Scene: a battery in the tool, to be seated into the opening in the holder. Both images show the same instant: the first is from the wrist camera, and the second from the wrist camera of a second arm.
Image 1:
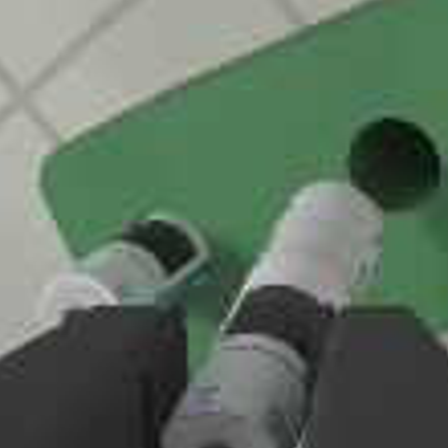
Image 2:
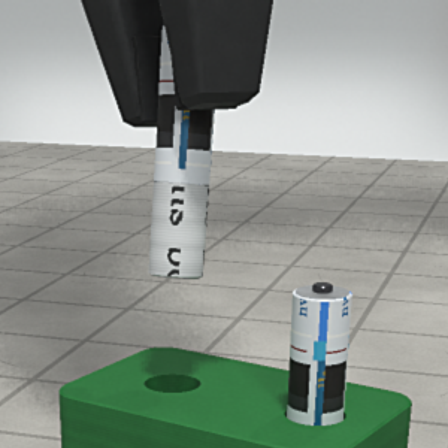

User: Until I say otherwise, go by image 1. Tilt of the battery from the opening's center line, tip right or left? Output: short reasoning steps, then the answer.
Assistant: Tip at (334, 226)
30 mm back along its center line: (262, 373)
If it were straight, that would be at (224, 326)
The difference has a component of 34.4 px right
At about 10.76 px/mm, that's 34.4 / 10.76 = 3.2 mm
Its back end leans asin(3.2 / 30) = 6° that way, so its tip points left
=> Left
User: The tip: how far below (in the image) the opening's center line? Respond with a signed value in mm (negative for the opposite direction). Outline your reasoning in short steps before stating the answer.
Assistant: Tip at (334, 226), opening at (393, 166)
Gap along the axis ≈ 21.4 mm
Pushed straight in, it lands at (393, 172)
Its miss has a component of 6.0 px down in the image
Scale that way ≈ 8.35 px/mm
Offset = 6.0 / 8.35 = 0.7 mm
=> 0.7
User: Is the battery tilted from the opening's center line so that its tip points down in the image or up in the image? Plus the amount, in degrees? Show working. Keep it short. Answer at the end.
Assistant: Tip at (334, 226)
30 mm back along its center line: (262, 373)
If it were straight, that would be at (224, 326)
The difference has a component of 45.9 px down in the image
At about 10.66 px/mm, that's 45.9 / 10.66 = 4.3 mm
Its back end leans asin(4.3 / 30) = 8° that way, so its tip points up in the image
=> Up, 8°
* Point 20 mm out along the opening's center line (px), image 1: (338, 215)
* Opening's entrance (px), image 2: (172, 383)
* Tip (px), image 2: (175, 276)
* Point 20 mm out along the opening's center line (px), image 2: (172, 284)
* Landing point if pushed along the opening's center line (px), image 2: (175, 382)
